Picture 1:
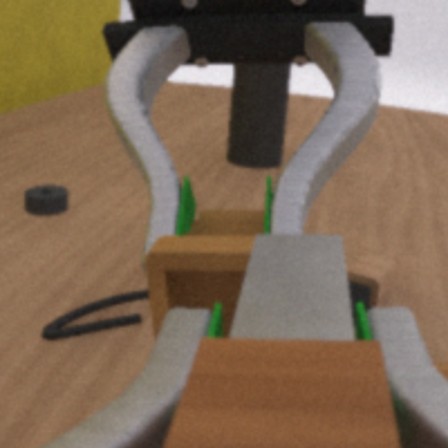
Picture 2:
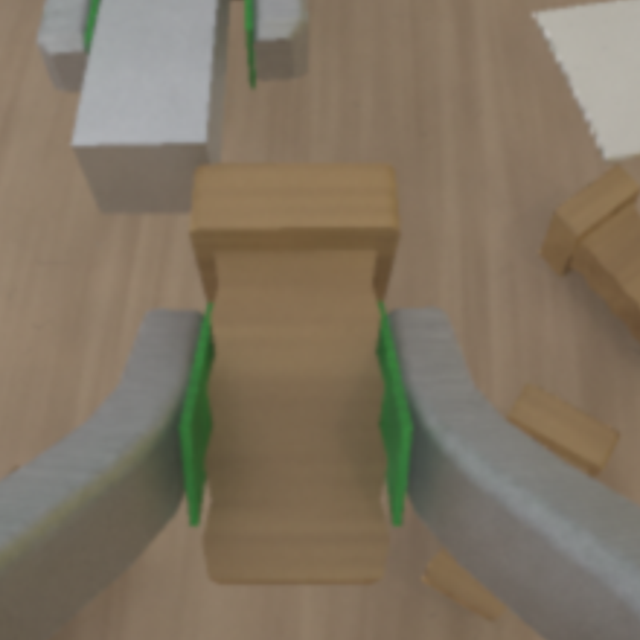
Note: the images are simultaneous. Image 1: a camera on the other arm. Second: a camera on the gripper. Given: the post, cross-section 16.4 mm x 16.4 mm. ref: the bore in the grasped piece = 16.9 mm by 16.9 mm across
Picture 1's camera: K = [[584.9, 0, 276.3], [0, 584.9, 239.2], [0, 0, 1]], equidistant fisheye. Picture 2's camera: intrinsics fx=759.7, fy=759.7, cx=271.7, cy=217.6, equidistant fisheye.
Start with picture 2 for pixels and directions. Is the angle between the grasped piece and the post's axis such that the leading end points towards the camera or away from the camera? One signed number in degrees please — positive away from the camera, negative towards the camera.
0

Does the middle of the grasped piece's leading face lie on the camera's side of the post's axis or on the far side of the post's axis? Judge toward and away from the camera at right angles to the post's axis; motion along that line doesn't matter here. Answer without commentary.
Far side
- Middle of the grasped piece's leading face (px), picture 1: (208, 308)
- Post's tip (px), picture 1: (299, 273)
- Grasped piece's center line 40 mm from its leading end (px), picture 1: (233, 239)
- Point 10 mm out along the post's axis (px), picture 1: (300, 254)
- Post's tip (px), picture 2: (148, 181)
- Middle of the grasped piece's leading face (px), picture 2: (295, 213)
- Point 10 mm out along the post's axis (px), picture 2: (141, 250)
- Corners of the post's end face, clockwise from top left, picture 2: (71, 145), (205, 142), (218, 213), (100, 214)
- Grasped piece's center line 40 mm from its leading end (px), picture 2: (295, 515)
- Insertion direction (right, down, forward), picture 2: [0.01, -0.87, 0.50]
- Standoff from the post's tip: 0.2 mm
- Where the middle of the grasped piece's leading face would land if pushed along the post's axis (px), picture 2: (295, 212)
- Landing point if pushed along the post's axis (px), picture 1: (208, 308)
